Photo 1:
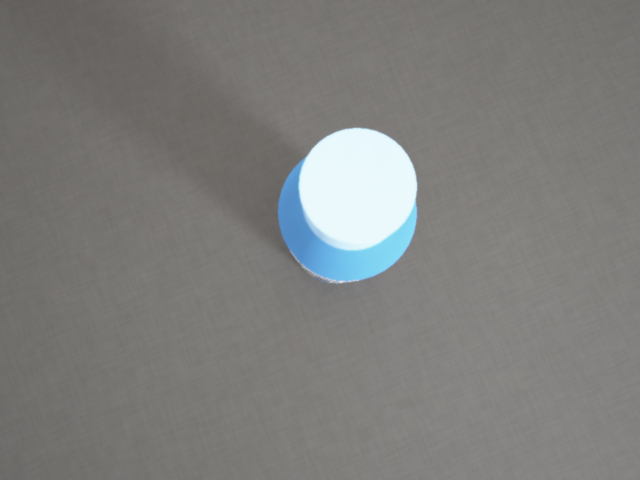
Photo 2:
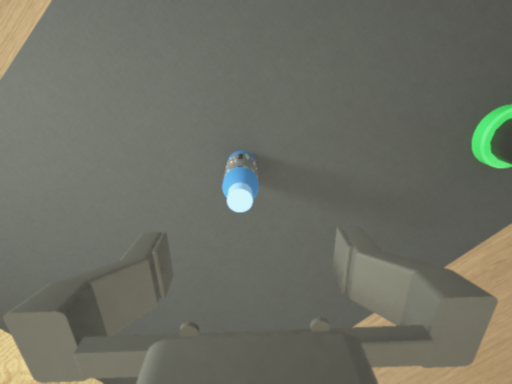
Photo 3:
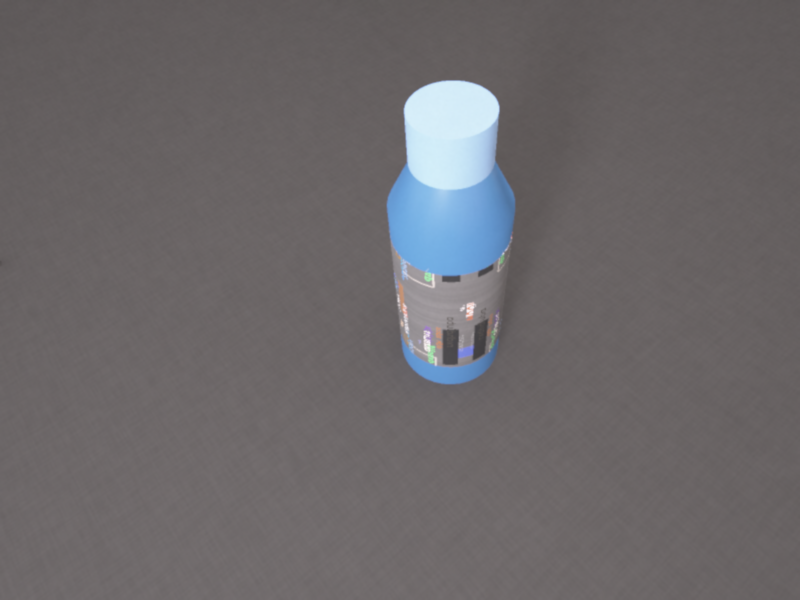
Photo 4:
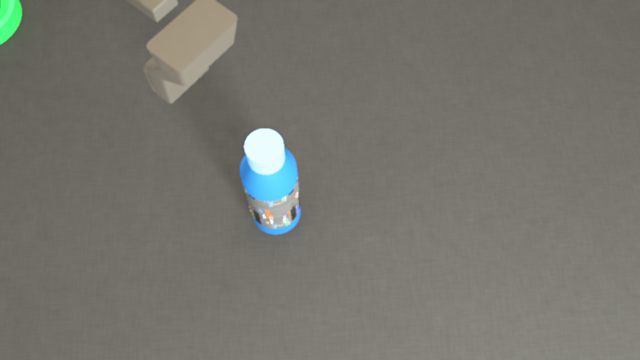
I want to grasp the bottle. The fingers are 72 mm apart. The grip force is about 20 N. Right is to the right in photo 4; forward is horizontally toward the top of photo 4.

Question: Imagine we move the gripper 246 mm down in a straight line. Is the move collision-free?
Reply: Yes
